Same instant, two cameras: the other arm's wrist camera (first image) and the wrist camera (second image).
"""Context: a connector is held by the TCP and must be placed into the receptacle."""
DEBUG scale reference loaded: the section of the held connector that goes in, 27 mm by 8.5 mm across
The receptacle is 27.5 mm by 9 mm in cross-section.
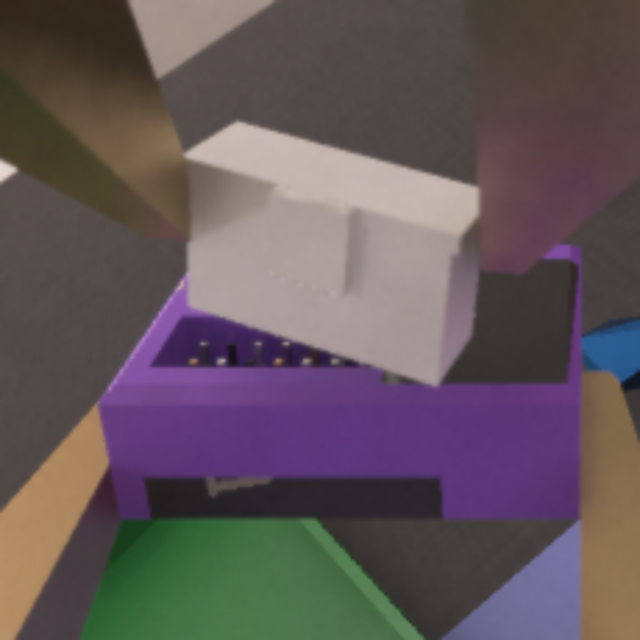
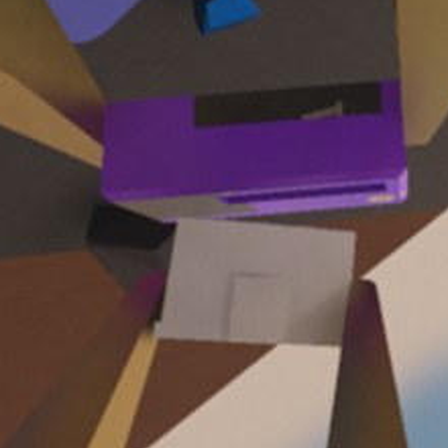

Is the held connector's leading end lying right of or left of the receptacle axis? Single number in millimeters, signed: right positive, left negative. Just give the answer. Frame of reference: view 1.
3.8
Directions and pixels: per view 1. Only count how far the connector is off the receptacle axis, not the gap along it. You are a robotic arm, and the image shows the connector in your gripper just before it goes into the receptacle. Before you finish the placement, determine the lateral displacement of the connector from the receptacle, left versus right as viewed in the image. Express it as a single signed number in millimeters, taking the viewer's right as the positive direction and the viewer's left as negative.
+3.8 mm
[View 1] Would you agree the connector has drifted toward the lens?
Yes
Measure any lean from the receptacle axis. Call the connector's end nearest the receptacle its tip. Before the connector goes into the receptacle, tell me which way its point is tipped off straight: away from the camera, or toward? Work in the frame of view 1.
Away
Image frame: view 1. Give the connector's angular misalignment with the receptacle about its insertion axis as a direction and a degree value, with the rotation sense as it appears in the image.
clockwise 16 deg
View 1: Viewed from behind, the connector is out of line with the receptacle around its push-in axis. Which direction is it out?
Clockwise
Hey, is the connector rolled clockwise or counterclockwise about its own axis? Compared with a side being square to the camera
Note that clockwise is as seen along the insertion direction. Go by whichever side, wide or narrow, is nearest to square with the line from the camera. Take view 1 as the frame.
Clockwise
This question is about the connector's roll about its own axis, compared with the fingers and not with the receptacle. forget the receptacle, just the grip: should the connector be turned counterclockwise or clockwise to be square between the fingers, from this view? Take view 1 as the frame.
counterclockwise
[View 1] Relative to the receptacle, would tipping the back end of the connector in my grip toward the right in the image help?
No
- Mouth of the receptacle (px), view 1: [294, 340]
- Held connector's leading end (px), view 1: [330, 323]
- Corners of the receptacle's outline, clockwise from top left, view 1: [181, 315], [429, 315], [416, 367], [148, 367]
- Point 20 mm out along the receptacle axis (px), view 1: [274, 172]
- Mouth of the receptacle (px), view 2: [303, 193]
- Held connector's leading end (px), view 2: [266, 226]
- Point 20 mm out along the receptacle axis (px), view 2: [308, 321]
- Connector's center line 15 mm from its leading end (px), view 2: [254, 327]
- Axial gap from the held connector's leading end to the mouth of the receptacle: 5.3 mm
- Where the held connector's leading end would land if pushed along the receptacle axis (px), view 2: [266, 192]
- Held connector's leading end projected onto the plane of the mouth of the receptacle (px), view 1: [335, 367]
